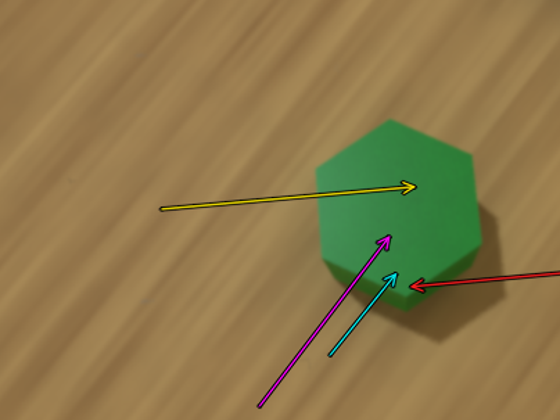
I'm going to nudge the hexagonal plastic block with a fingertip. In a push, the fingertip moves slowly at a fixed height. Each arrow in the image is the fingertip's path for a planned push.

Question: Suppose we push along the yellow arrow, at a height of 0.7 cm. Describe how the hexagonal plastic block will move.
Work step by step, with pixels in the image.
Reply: The push goes from [161, 209] to [414, 186].
In the image, it goes mostly right.
The center of mass is at [398, 220]. Projected to the push's height, it's at [399, 228].
The push's line passes above the center of mass.
Pushing right, above the center of mass, turns it clockwise.
Answer: It slides, and turns clockwise by about 55° (seen from above).
